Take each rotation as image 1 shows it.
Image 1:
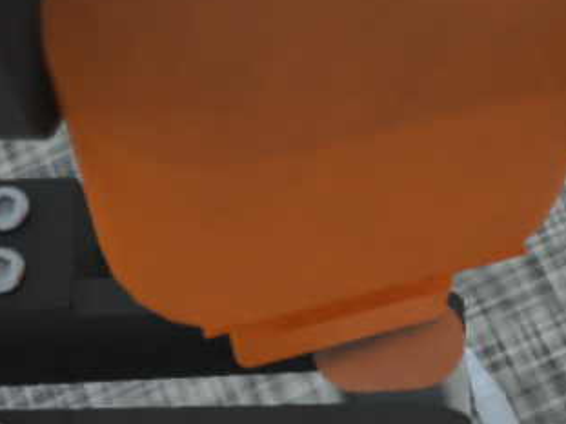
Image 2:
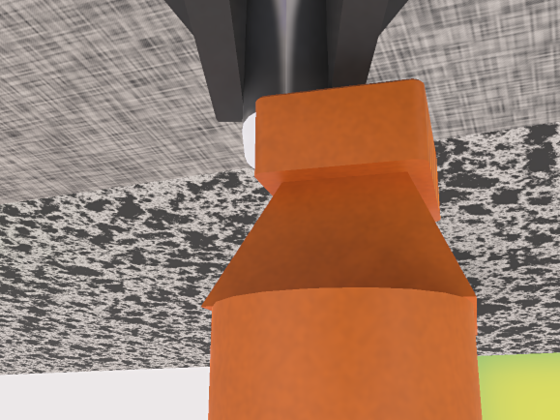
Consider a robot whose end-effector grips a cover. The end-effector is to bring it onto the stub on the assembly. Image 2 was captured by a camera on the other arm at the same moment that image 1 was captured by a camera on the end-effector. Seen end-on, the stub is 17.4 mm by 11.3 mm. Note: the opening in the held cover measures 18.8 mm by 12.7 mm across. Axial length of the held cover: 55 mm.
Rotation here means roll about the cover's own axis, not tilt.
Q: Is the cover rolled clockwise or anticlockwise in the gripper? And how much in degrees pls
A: 18° anticlockwise
